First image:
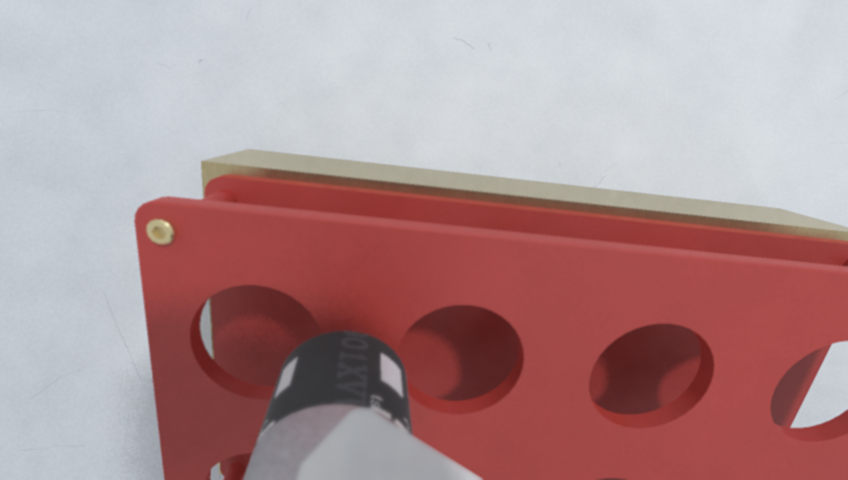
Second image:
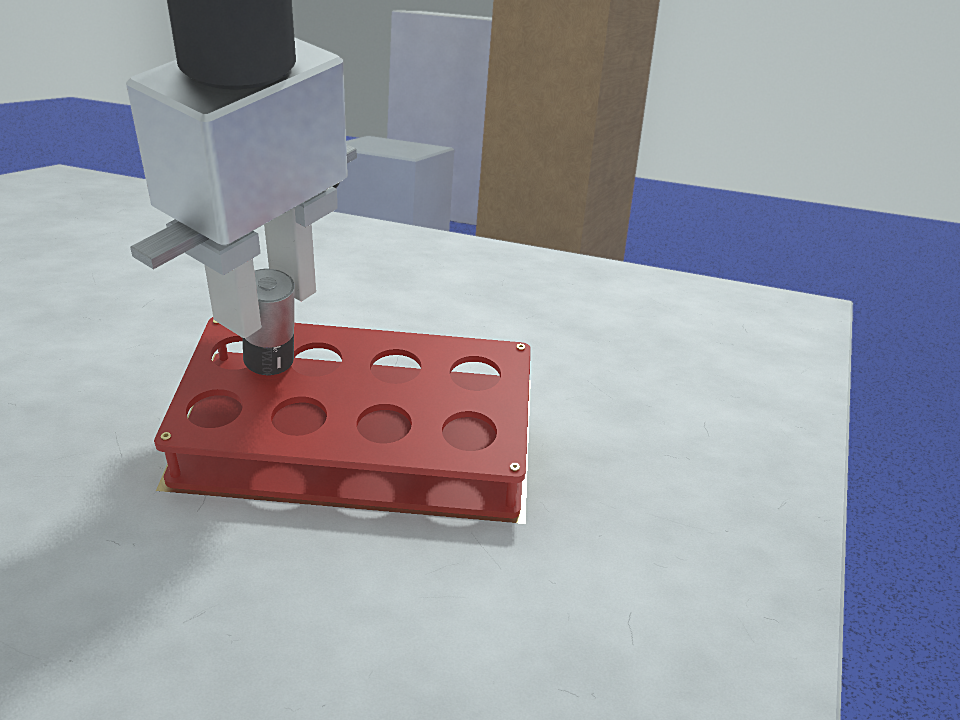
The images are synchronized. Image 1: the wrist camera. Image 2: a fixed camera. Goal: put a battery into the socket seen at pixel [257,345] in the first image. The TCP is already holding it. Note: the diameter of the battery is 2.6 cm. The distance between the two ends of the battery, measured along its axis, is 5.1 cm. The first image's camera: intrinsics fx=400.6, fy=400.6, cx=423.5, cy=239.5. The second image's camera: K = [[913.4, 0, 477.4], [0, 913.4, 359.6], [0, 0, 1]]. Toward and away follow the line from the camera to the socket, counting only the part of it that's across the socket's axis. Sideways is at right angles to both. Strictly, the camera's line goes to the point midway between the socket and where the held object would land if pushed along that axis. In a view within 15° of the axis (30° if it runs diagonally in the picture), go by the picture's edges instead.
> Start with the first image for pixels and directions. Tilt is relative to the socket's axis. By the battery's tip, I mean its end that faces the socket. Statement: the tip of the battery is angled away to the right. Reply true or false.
false
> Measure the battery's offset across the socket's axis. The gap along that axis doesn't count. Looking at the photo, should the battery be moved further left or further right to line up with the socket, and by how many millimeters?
Further left, 19.4 mm
